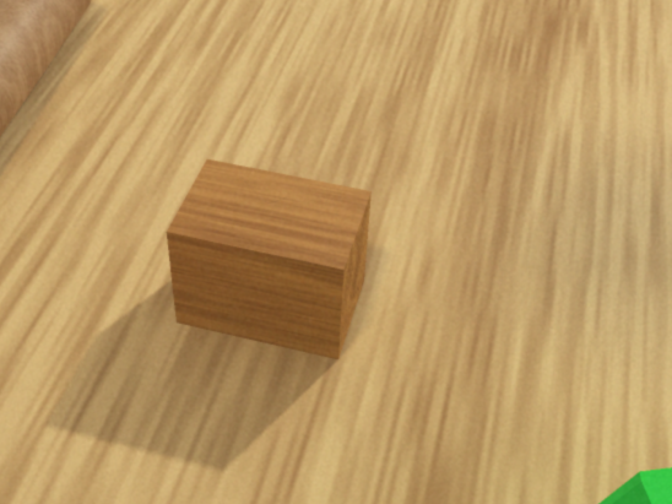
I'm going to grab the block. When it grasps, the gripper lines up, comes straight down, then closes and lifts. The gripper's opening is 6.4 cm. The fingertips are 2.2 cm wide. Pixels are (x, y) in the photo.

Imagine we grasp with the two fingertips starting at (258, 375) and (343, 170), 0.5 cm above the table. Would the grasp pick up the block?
Yes
